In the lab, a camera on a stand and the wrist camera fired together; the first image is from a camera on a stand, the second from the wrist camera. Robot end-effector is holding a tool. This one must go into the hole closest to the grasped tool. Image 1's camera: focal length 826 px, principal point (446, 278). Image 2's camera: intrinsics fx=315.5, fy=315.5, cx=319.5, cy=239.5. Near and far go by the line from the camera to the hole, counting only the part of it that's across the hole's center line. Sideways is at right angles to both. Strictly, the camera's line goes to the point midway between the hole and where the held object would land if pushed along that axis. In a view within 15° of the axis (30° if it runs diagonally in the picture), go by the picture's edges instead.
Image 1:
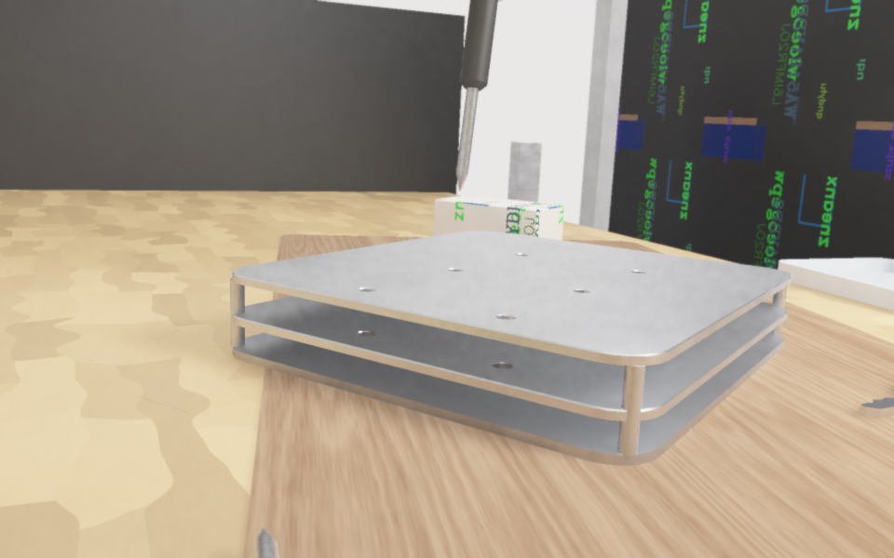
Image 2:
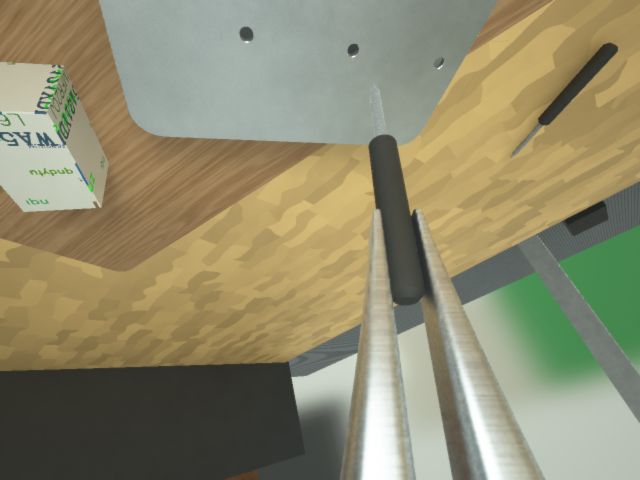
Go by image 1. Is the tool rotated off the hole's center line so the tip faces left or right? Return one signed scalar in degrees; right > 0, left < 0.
-4
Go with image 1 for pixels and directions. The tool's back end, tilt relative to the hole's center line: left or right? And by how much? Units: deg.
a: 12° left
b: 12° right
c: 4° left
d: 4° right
d
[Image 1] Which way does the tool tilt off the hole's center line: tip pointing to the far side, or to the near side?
near side
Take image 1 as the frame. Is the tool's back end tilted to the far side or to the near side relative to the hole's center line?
far side
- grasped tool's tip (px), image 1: (459, 190)
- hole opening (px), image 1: (455, 269)
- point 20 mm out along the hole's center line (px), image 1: (458, 216)
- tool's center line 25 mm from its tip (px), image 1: (468, 123)
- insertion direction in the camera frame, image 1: [-0.05, 0.98, 0.19]
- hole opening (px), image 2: (353, 50)
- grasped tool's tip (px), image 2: (372, 83)
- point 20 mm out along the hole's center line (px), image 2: (366, 72)
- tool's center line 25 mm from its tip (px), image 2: (378, 120)
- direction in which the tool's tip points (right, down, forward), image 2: [0.00, -0.84, 0.54]
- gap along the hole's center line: 29 mm
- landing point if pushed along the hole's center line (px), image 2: (353, 50)
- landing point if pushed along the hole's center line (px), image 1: (455, 269)
